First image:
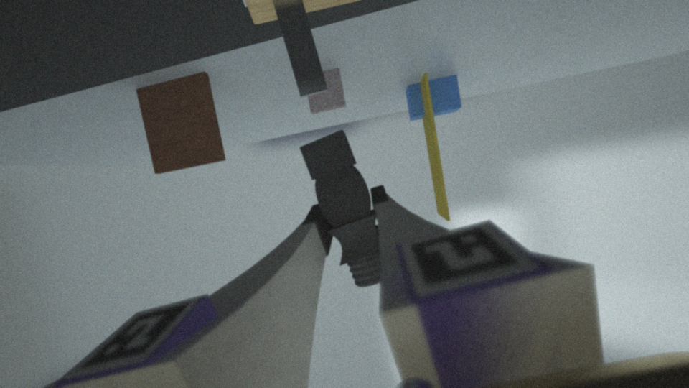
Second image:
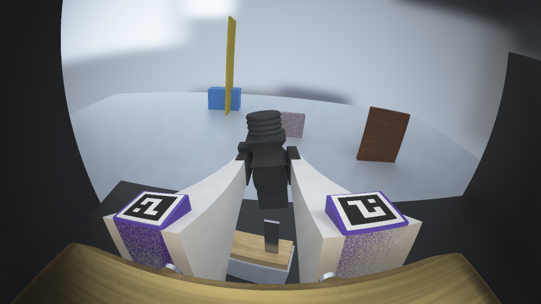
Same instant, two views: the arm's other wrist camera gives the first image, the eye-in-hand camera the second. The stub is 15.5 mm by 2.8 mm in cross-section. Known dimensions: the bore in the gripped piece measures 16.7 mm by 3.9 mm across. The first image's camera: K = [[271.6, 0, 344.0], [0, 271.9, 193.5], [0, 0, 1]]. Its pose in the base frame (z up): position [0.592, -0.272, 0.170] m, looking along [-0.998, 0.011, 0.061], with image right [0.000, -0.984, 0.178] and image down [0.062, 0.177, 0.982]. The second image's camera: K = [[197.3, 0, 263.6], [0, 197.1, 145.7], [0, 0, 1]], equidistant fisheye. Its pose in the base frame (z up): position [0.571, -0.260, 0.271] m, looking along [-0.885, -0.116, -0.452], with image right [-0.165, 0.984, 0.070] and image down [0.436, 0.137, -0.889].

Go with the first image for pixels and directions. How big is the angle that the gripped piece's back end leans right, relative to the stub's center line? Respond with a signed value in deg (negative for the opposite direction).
+5.0
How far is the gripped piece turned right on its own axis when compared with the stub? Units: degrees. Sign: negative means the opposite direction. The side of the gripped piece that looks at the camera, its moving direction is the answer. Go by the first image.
-12.6
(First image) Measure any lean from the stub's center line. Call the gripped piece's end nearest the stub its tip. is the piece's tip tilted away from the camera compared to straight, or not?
yes
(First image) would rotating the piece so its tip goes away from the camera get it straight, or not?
no
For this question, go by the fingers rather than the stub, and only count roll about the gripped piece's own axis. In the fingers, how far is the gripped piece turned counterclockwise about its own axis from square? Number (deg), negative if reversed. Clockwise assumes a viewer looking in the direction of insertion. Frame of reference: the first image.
+0.1
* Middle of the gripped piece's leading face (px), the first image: (322, 139)
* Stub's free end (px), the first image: (314, 93)
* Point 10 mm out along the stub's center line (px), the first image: (319, 111)
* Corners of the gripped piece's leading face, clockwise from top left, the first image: (298, 147), (342, 129), (345, 132), (304, 149)
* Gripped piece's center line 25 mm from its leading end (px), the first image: (338, 182)
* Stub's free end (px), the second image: (271, 221)
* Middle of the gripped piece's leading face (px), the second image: (274, 204)
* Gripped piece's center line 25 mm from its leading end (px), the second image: (271, 182)
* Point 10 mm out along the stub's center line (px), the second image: (271, 214)
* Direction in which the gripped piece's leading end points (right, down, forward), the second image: [0.12, 0.89, 0.44]
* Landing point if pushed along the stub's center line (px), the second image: (274, 222)
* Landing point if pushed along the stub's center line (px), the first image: (309, 94)
